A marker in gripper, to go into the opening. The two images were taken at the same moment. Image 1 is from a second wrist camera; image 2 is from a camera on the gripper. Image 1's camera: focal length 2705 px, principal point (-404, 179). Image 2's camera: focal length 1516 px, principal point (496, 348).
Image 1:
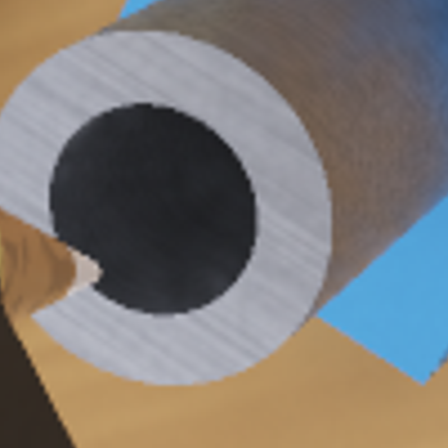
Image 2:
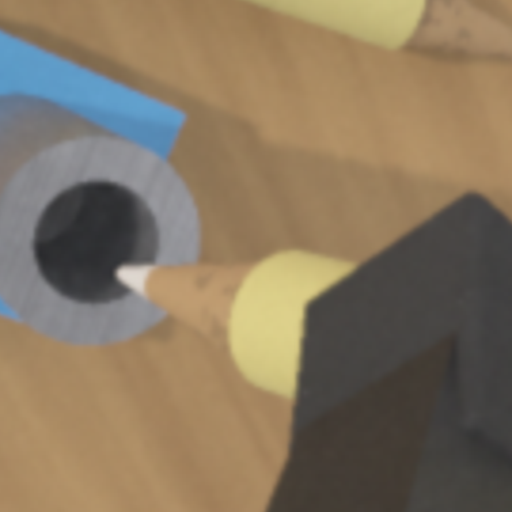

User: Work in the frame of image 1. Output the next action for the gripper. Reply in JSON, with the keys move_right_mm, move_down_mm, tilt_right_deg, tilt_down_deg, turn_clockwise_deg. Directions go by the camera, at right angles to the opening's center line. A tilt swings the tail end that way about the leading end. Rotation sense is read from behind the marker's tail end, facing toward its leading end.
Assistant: {"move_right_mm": -0.7, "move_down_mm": -0.6, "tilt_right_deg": 2, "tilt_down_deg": 16, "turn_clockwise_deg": 0}
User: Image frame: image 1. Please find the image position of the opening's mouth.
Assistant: (151, 210)
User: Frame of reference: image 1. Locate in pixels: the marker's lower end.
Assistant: (89, 272)
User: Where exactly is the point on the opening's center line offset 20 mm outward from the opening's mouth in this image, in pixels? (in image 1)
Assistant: (16, 303)
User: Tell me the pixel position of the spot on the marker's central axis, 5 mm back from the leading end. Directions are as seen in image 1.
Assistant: (55, 271)
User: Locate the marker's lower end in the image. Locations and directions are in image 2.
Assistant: (123, 273)
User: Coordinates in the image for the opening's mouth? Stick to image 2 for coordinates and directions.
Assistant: (97, 242)
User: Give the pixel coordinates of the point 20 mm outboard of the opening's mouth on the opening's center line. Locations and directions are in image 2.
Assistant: (155, 286)
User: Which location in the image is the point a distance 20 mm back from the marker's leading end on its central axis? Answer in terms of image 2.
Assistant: (246, 309)
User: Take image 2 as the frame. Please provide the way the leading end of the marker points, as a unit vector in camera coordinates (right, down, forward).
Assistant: [-0.71, -0.19, 0.67]
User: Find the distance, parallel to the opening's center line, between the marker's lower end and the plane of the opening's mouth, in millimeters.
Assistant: 11.3 mm
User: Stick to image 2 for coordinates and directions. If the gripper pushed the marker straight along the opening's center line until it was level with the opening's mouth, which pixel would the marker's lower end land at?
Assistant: (92, 249)
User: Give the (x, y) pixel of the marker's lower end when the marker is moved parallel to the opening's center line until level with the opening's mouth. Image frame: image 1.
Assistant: (161, 221)
